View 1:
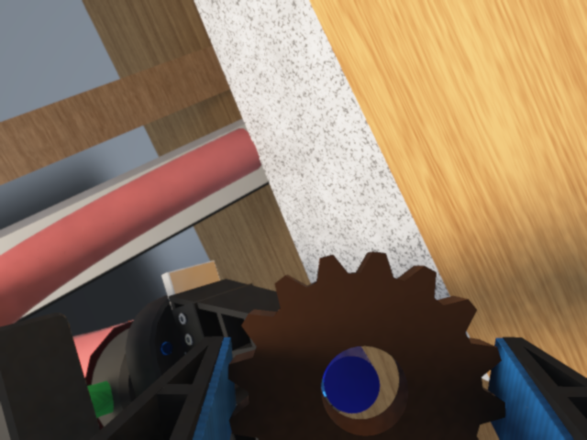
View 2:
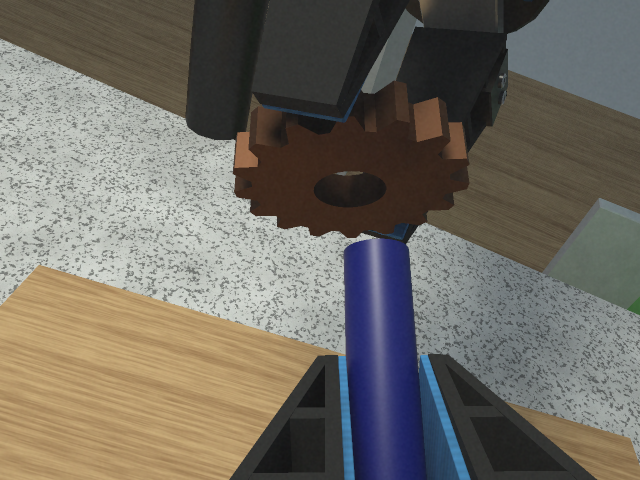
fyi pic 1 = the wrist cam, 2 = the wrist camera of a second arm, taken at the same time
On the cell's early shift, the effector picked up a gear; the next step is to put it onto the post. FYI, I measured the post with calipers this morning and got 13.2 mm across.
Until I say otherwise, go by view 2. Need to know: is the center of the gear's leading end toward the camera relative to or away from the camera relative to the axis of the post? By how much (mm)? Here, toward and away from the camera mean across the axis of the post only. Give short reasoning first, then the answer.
View 2: leading end at (349, 190), post at (376, 251)
View 1: leading end at (359, 378), post at (351, 384)
Let g be the gap along the axis, d the offset away from view 2's camera, and s the offset to the right in view 2
s ≈ -5.0 mm
In view 2 it looks 13.6 mm out along the axis: 0.93 g - 0.38 d - 0.01 s = 13.6
In view 1 it looks 1.8 mm across the axis (right is positive): 1.0 d - 0.08 s = 1.8
Solving: g = 15.1 mm, d = 1.4 mm
Answer: away, 1.4 mm

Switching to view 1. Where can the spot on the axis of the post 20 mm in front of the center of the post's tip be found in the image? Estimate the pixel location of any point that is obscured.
(361, 412)

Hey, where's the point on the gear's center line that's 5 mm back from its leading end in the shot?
(362, 385)

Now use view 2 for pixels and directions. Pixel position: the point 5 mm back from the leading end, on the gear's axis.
(349, 170)

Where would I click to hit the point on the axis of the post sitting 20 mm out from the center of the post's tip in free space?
(372, 167)

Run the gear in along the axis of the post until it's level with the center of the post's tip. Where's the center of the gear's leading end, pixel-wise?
(351, 255)

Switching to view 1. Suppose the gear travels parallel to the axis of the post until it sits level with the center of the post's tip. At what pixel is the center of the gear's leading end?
(352, 361)
